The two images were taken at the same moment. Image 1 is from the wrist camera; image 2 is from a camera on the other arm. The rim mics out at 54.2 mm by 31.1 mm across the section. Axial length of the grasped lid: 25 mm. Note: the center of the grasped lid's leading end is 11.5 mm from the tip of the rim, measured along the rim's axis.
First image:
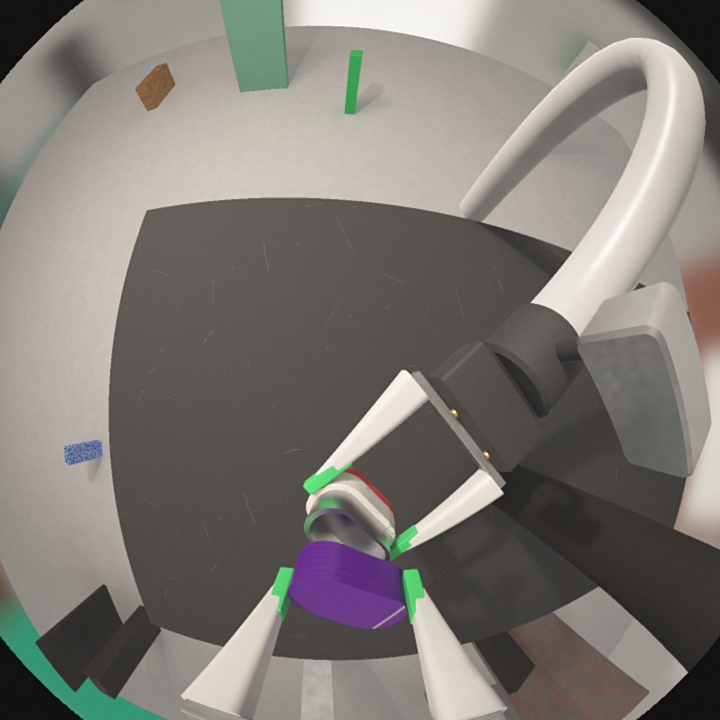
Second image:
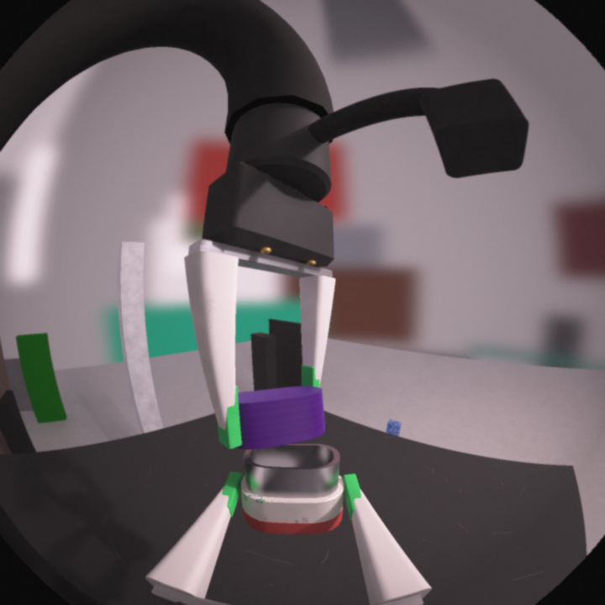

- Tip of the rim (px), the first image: [347, 545]
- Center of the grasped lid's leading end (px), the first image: [351, 570]
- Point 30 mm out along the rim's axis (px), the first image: [340, 582]
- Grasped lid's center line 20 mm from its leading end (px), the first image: [348, 599]
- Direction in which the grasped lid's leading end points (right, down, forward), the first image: [0.05, -0.14, 0.99]
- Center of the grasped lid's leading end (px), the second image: [276, 434]
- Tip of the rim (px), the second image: [291, 455]
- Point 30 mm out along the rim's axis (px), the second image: [291, 407]
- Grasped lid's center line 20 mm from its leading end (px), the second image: [272, 402]
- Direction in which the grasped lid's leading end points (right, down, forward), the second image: [0.09, 0.98, -0.19]
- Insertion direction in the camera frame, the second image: [0.00, 0.99, -0.14]
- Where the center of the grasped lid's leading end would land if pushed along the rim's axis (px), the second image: [276, 451]
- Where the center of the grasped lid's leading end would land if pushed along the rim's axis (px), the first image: [352, 557]
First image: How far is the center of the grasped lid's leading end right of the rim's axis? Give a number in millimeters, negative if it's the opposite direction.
3.9
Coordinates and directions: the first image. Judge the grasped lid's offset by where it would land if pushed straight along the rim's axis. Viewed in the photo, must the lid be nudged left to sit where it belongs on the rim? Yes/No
Yes
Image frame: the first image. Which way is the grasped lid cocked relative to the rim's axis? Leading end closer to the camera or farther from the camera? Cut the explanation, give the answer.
Closer
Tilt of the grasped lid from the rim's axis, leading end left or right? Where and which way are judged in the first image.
Left
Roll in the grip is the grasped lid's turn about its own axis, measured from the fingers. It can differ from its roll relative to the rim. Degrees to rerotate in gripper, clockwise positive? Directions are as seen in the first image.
-30°
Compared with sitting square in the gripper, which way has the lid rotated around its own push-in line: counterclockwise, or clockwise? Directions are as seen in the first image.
It has rotated clockwise, by 30 degrees.
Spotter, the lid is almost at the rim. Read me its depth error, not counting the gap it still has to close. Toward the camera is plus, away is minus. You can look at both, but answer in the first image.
-8.8 mm
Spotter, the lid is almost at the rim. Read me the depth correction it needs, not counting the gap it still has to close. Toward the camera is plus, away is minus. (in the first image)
+8.8 mm
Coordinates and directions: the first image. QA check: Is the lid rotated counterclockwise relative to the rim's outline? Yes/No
Yes
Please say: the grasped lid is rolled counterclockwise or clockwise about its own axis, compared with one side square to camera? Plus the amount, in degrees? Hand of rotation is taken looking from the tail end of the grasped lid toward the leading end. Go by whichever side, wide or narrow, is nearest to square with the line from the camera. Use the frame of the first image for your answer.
Clockwise, 26°
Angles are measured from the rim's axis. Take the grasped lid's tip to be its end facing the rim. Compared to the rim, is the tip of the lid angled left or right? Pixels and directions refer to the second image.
Right.
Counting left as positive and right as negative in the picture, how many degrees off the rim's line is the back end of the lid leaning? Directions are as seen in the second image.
5°
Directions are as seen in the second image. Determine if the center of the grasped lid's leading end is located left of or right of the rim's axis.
Left
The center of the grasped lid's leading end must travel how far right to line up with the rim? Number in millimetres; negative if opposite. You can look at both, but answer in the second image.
8.6
